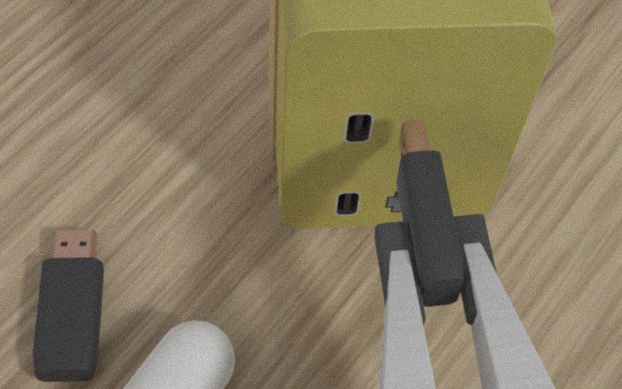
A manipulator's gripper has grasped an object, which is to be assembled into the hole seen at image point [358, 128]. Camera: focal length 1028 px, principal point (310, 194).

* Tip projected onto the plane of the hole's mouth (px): (408, 112)
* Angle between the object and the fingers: 0°
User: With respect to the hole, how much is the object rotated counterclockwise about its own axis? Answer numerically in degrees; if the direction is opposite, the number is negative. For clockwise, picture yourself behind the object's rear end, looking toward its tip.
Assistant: 2
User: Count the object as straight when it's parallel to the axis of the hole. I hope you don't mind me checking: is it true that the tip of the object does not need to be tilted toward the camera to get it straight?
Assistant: Yes
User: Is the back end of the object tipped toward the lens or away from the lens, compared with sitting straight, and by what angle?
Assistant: Away from the lens, 2°
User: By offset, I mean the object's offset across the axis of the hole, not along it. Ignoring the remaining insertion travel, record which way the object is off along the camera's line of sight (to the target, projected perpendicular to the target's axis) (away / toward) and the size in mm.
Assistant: Toward, 4.6 mm
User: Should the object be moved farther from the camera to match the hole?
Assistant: Yes
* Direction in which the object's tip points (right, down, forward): [-0.11, -0.87, 0.48]
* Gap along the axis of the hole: 7.2 mm
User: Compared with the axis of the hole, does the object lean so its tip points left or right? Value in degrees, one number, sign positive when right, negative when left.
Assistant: -2
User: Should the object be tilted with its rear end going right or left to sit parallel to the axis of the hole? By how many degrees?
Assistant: Left, 2°
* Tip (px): (411, 132)
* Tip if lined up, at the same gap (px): (361, 148)
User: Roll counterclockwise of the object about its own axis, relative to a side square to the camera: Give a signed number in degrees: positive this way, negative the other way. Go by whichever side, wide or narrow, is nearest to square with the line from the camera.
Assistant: -11
